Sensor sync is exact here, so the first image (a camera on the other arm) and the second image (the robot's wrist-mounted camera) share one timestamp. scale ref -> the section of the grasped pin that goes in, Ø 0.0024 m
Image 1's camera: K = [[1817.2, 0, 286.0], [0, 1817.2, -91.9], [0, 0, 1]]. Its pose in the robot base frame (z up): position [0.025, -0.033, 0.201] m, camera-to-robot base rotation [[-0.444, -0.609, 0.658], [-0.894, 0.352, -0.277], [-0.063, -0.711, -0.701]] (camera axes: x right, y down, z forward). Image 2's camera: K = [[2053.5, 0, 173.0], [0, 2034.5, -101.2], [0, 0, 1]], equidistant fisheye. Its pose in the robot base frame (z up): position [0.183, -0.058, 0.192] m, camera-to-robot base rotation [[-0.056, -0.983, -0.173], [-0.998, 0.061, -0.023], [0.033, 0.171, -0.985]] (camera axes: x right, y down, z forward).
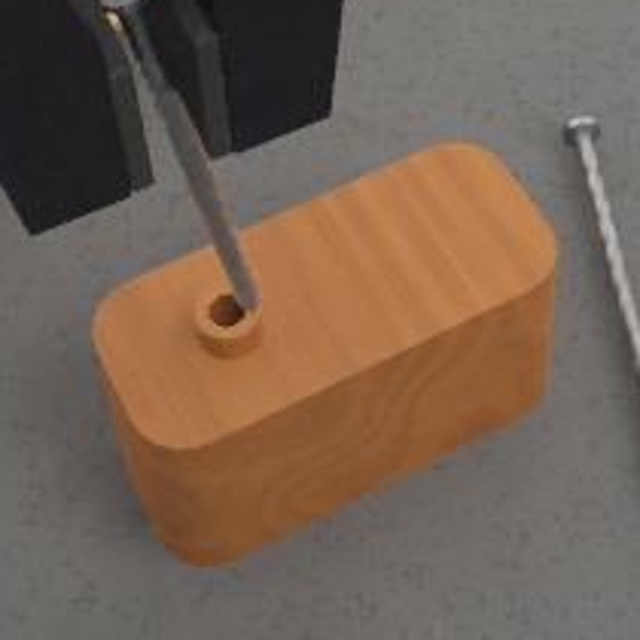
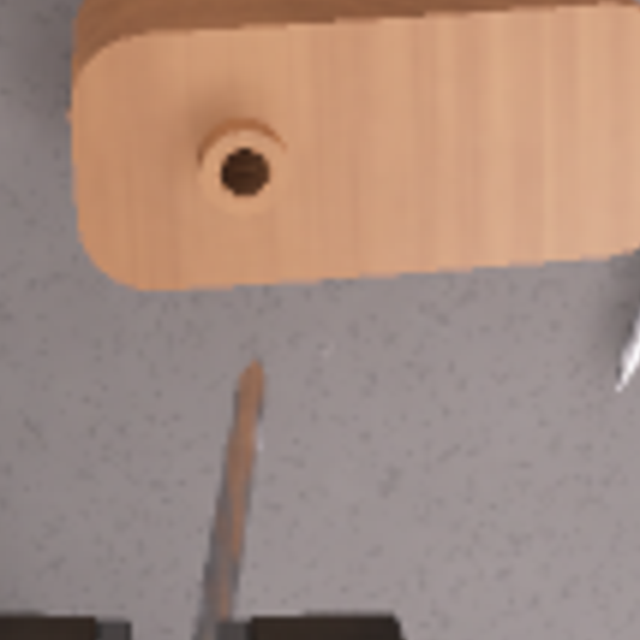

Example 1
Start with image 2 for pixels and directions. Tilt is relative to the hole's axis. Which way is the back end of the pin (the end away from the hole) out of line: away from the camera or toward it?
Away from the camera

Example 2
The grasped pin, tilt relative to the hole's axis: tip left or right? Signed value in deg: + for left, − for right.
-9

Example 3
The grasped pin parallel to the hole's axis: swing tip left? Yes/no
yes

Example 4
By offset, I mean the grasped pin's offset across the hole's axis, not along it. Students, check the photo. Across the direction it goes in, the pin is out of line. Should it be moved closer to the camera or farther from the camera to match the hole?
Closer

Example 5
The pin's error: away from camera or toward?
Away from the camera.

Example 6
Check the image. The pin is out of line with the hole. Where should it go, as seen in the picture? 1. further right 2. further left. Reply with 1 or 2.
1

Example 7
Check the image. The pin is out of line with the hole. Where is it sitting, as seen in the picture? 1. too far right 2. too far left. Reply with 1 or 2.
2
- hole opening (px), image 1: (227, 309)
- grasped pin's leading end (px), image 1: (254, 311)
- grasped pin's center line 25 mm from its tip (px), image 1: (208, 197)
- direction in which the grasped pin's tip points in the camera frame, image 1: [0.15, 0.58, 0.80]
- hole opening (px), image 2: (245, 173)
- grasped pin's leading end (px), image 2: (256, 359)
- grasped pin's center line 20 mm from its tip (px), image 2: (233, 500)
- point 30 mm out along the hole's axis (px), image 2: (274, 304)
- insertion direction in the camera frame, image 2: [-0.03, -0.17, 0.98]
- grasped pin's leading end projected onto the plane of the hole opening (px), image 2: (243, 293)
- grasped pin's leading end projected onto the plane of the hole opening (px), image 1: (264, 388)
